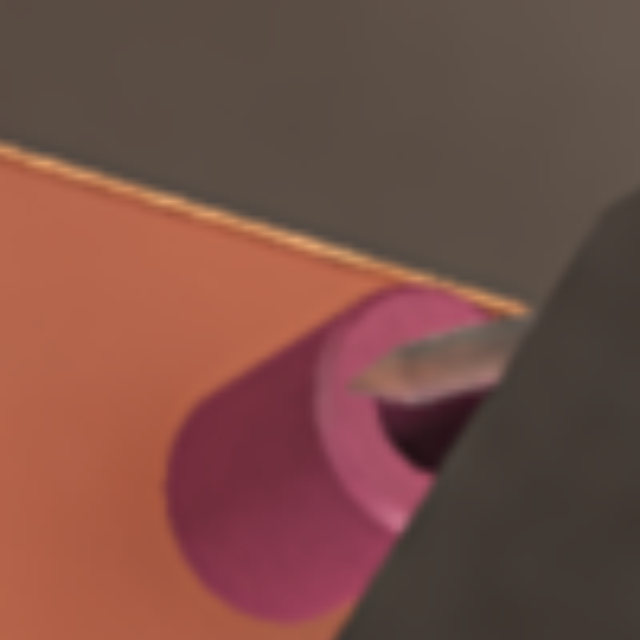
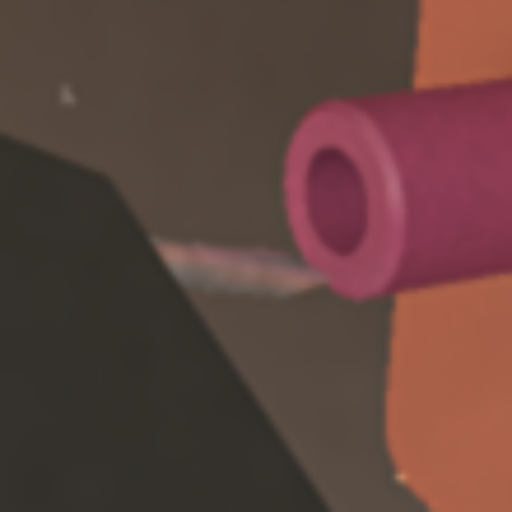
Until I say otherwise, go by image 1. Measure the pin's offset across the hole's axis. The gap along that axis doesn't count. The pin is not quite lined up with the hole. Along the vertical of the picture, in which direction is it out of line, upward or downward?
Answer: Upward
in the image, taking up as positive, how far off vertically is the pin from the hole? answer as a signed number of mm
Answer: +1.9 mm
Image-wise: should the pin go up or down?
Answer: Down
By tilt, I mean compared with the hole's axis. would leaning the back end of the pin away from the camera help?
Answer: no
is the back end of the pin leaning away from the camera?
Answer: yes
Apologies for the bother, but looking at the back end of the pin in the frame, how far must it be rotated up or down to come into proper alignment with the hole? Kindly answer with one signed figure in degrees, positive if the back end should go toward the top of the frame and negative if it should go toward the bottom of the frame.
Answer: +11°
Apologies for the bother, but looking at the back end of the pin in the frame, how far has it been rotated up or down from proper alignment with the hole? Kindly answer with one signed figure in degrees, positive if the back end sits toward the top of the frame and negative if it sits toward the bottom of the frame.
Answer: -11°
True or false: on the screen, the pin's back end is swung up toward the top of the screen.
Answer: False
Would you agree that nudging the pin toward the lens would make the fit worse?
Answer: Yes
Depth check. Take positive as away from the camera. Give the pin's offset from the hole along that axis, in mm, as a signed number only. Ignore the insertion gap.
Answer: -2.7
